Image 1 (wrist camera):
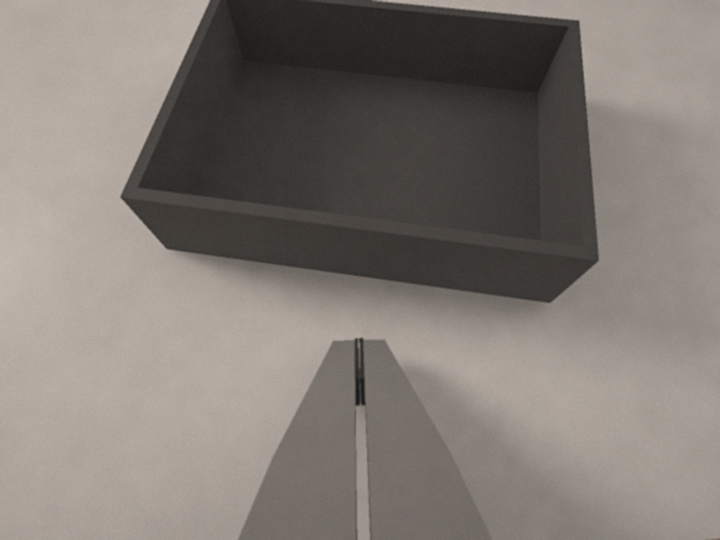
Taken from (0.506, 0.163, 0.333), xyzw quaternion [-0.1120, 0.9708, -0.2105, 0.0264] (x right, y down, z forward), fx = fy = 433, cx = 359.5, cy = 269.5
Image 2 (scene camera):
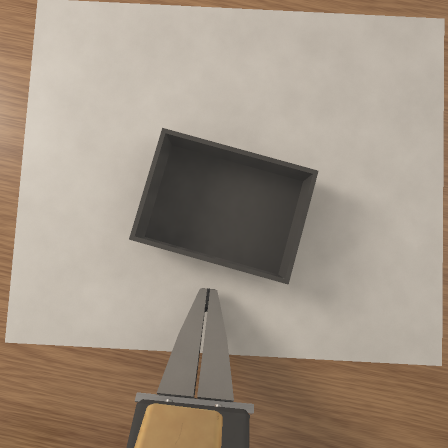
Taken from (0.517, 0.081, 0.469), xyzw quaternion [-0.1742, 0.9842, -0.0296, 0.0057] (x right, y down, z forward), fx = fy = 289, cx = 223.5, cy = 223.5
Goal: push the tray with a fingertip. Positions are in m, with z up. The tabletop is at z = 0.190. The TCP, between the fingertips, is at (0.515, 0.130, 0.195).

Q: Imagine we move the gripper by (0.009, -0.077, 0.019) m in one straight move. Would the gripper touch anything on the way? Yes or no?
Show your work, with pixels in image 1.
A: Path of the gripper's tip: (359, 350) to (385, 122)
Height above the table: 0.005 m to 0.025 m
After 0.025 m, a finger hits the tray at (385, 262).
Answer: Yes
